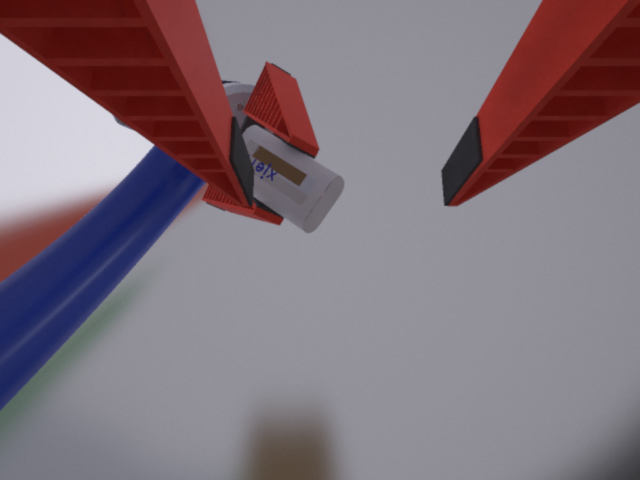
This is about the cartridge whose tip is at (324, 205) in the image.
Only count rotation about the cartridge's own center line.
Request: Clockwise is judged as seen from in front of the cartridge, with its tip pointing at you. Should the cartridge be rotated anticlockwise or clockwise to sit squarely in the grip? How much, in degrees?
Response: Anticlockwise, 13°
